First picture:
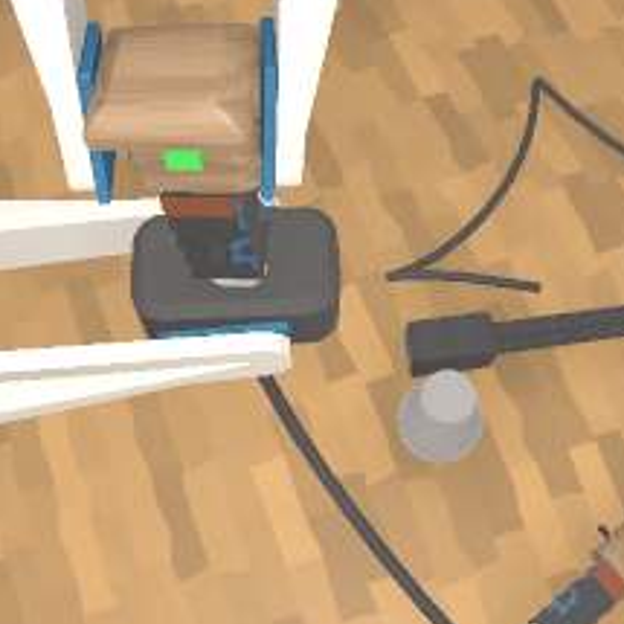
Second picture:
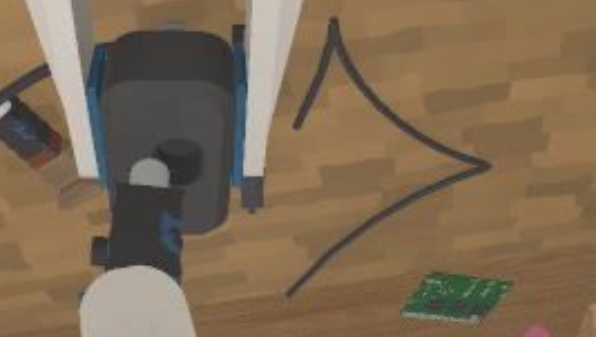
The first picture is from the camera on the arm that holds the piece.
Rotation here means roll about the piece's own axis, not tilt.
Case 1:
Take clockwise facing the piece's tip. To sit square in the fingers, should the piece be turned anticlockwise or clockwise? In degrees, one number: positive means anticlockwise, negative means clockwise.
-8

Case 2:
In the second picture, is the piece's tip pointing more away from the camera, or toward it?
Away
